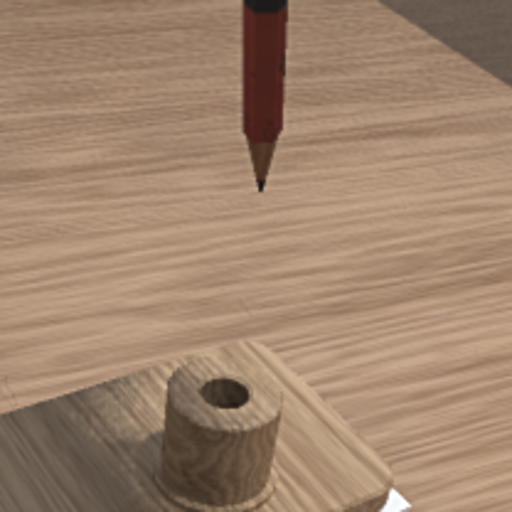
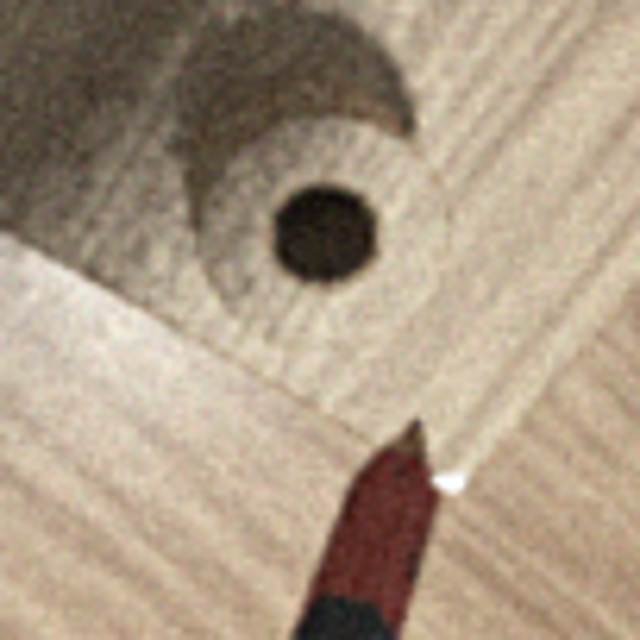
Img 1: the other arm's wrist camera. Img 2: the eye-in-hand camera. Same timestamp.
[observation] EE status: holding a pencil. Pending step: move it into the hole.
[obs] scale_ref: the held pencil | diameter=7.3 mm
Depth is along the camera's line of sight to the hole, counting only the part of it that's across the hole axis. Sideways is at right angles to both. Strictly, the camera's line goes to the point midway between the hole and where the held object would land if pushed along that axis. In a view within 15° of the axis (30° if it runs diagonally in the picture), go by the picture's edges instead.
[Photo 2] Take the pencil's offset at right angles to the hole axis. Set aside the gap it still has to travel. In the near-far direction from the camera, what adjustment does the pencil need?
Move it nearer the camera.
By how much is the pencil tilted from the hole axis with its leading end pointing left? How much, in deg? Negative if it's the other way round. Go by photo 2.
-15
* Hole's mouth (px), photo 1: (225, 390)
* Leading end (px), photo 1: (260, 191)
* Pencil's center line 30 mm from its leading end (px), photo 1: (264, 57)
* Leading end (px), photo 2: (417, 422)
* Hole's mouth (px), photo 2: (325, 237)
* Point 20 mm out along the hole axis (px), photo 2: (351, 296)
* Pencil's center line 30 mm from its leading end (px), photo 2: (367, 573)
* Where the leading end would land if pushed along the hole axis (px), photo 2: (340, 247)
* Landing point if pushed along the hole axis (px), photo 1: (233, 388)
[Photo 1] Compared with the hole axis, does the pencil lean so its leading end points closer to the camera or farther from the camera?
Farther
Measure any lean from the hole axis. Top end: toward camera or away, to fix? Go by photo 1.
away
